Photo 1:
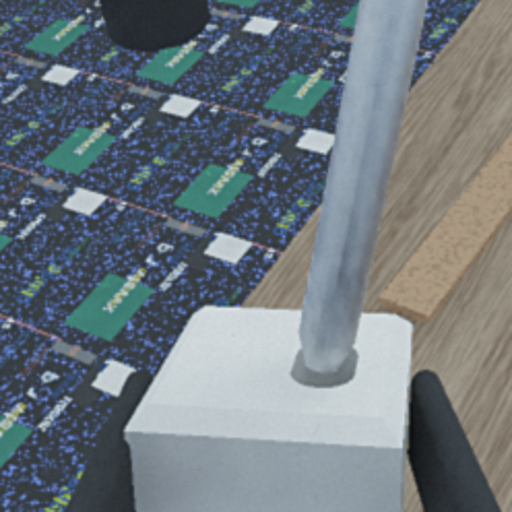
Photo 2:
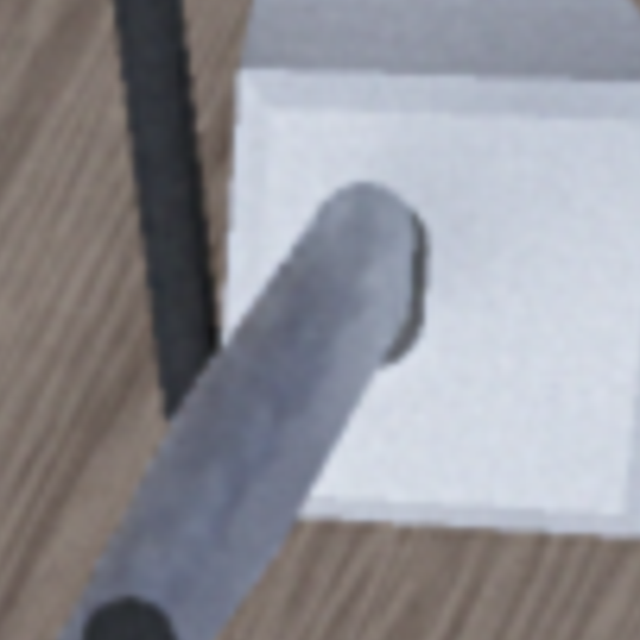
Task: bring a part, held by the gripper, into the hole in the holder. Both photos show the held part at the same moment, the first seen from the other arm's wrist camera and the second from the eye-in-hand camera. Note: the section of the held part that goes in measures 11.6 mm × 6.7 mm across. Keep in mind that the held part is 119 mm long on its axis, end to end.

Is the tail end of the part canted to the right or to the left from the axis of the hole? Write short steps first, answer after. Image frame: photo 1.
Leading end at (322, 361)
30 mm back along its center line: (373, 105)
If it were straight, that would be at (321, 104)
The difference has a component of 52.4 px to the right
At about 9.47 px/mm, that's 52.4 / 9.47 = 5.5 mm
Its tail end leans asin(5.5 / 30) = 11° that way, so its leading end points to the left
Answer: right

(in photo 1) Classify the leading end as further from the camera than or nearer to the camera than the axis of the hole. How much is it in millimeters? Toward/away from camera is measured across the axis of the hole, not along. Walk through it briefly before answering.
Photo 1: leading end at (322, 361), hole at (325, 363)
Photo 2: leading end at (373, 247), hole at (369, 284)
Let g be the gap along the axis, d the offset away from photo 1's camera, and s the offset to the right in photo 1
s ≈ -0.3 mm
In photo 1 it looks 0.3 mm out along the axis: 0.89 g + 0.45 d = 0.3
In photo 2 it looks -2.6 mm out along the axis: 0.21 g + 0.98 d - 0.02 s = -2.6
Solving: g = 1.9 mm, d = -3.1 mm
Answer: nearer, 3.1 mm

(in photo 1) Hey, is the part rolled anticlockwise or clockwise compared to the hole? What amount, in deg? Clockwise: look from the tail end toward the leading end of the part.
anticlockwise, 1°

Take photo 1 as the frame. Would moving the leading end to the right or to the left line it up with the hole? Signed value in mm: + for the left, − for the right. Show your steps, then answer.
Leading end at (322, 361), hole at (325, 363)
Gap along the axis ≈ 1.9 mm
Pushed straight in, it lands at (322, 375)
Its miss has a component of 2.7 px to the left
Scale that way ≈ 8.3 px/mm
Offset = 2.7 / 8.3 = 0.3 mm
Answer: -0.3

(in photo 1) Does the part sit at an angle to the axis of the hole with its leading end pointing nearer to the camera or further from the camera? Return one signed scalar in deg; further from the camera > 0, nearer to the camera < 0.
-4

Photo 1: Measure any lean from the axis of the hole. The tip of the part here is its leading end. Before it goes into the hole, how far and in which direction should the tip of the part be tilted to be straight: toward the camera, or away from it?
4° away from the camera

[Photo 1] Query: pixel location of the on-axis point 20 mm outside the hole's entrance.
(324, 205)

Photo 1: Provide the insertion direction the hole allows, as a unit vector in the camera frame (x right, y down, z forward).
[0.02, 0.90, 0.43]

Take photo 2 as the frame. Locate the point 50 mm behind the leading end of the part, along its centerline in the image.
(217, 498)

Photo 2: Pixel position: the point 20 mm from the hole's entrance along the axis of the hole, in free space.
(373, 349)

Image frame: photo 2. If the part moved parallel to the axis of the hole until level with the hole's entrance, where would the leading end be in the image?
(372, 242)
